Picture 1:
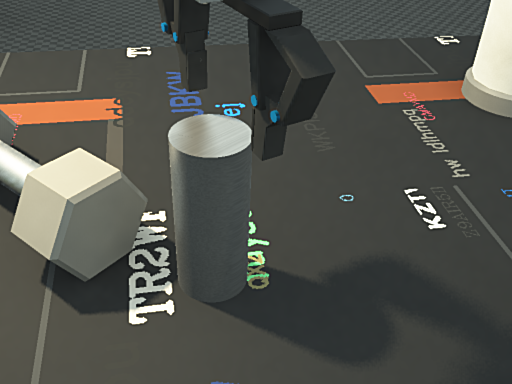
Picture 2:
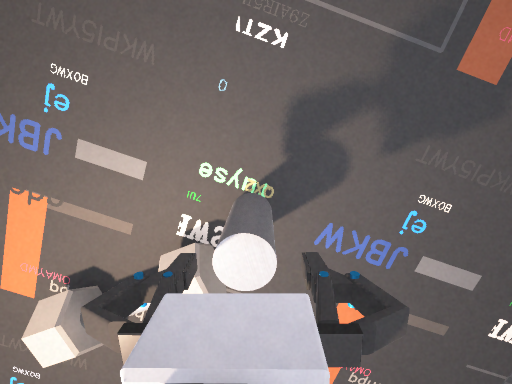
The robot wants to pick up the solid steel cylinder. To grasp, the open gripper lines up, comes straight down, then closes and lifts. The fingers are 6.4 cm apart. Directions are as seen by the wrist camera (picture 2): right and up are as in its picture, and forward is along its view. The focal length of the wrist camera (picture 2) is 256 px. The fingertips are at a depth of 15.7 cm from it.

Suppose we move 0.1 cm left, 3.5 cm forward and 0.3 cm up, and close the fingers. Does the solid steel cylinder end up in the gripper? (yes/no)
yes

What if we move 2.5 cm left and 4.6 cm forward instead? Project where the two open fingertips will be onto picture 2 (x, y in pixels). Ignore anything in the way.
[178, 245] and [259, 244]

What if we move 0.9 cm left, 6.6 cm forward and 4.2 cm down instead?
[204, 288] and [277, 288]
